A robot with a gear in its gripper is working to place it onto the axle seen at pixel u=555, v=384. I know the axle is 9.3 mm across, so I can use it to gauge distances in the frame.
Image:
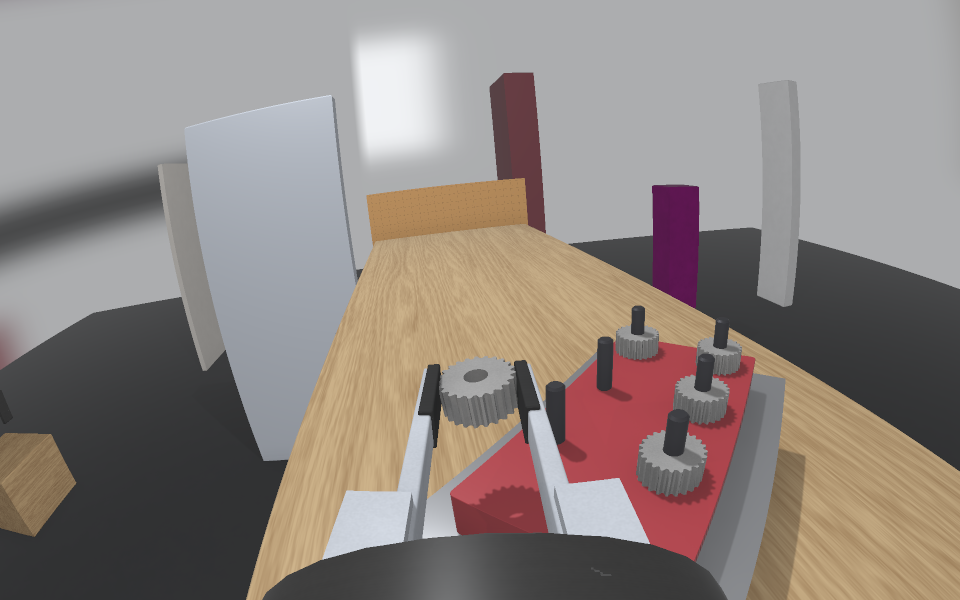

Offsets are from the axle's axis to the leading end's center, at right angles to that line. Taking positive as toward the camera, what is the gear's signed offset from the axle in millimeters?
+28 mm

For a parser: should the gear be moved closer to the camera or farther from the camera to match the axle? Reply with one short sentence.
It should be moved farther from the camera.

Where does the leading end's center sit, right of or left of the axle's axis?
left

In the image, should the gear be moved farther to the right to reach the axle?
Yes

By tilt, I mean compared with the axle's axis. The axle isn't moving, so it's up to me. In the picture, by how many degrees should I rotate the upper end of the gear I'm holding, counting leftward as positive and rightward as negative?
-4°

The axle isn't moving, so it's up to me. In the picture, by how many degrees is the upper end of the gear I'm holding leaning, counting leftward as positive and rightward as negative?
4°
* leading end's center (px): (481, 404)
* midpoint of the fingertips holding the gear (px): (477, 378)
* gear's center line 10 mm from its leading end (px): (477, 383)
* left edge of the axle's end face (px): (547, 385)
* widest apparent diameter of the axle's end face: 15 px
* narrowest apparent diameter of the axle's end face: 7 px
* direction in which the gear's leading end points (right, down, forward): [0.16, 0.92, 0.36]
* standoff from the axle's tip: 9 mm
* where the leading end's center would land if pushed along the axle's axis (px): (483, 422)
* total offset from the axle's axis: 42 mm
